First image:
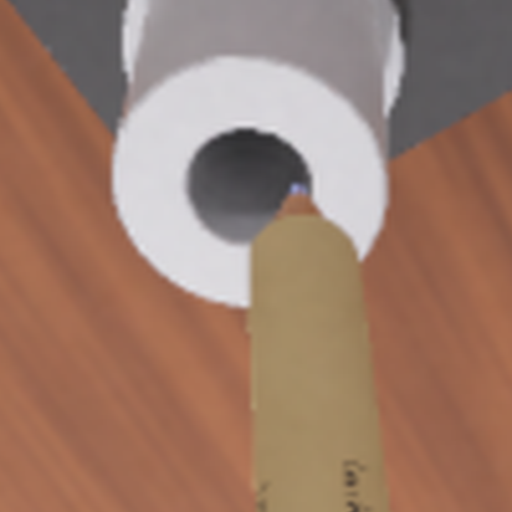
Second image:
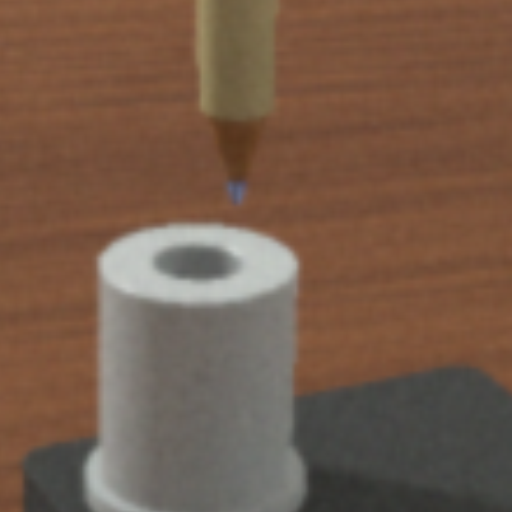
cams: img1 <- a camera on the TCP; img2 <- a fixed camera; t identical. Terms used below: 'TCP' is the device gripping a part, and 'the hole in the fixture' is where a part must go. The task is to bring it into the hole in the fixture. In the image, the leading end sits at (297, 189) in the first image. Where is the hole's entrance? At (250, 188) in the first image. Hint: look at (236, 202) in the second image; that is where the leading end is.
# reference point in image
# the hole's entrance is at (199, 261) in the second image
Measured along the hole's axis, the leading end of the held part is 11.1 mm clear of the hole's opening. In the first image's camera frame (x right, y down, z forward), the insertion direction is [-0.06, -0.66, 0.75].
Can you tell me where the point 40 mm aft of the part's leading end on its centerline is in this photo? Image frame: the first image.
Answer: (317, 435)
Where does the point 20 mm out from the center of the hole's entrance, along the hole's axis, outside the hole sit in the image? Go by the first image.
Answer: (240, 290)
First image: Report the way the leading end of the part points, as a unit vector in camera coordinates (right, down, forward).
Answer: [-0.12, -0.66, 0.74]
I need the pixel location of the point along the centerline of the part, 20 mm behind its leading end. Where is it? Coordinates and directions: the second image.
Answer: (237, 61)
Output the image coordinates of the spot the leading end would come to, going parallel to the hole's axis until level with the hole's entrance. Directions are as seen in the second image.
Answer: (234, 279)
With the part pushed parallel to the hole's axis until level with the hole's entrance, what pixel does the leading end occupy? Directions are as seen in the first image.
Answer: (301, 136)
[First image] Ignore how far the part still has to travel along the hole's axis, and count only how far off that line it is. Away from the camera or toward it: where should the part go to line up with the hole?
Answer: Away from it
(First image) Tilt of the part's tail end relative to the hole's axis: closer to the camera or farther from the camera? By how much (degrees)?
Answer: 0°
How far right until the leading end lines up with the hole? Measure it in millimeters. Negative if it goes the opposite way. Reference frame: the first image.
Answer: -4.5
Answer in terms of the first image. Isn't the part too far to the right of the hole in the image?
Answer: Yes
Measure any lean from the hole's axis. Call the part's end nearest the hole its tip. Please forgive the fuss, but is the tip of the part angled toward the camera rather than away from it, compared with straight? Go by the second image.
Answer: No
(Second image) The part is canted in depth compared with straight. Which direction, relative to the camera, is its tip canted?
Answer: Away from the camera
